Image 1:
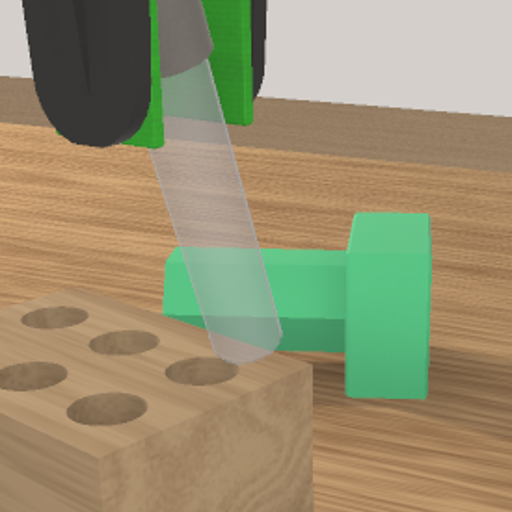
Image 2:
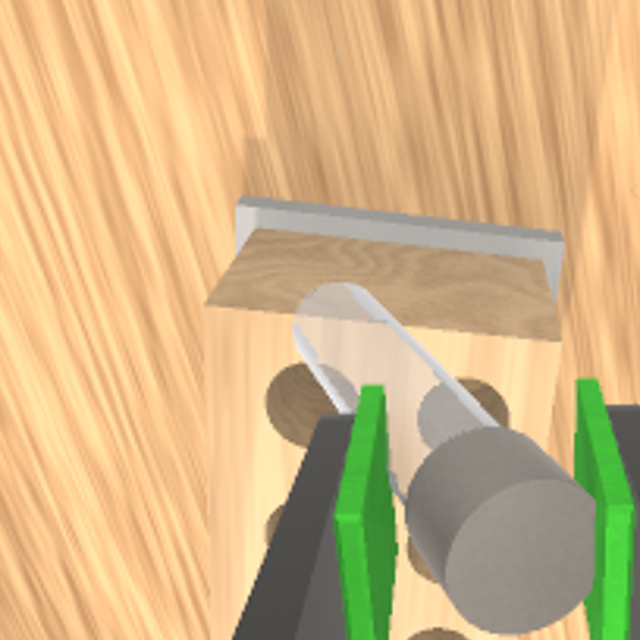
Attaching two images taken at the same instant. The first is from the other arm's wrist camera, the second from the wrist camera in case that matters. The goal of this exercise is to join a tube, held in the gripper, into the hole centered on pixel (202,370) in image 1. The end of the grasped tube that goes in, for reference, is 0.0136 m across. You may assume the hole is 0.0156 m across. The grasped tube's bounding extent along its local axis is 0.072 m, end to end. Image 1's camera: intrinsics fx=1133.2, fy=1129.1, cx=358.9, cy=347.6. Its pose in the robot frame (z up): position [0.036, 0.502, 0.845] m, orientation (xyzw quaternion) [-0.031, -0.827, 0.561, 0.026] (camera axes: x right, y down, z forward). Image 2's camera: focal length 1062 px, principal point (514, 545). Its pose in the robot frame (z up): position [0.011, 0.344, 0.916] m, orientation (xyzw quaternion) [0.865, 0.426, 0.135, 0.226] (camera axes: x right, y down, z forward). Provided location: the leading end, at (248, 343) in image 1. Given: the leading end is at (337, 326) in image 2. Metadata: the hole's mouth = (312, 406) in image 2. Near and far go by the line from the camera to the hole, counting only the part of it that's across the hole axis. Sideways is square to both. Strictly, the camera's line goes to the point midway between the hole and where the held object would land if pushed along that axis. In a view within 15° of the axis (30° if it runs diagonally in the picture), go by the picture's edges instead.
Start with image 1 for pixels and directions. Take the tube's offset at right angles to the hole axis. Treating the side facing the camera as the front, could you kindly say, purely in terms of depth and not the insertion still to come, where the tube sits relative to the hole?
In front of it
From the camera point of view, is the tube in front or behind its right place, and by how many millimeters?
In front, 16.5 mm
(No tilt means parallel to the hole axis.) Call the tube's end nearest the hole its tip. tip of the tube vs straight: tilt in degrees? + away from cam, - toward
+16°
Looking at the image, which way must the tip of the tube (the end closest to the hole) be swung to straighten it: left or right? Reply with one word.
left
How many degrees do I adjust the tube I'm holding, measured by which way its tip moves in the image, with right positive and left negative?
-12°
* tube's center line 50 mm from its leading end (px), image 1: (179, 112)
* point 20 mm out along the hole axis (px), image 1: (198, 280)
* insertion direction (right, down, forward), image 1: [-0.01, 0.93, 0.37]
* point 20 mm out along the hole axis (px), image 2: (296, 459)
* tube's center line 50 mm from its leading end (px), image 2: (449, 462)
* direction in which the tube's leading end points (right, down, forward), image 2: [-0.38, -0.46, 0.80]
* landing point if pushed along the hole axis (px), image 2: (345, 300)
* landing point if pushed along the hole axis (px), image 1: (250, 401)
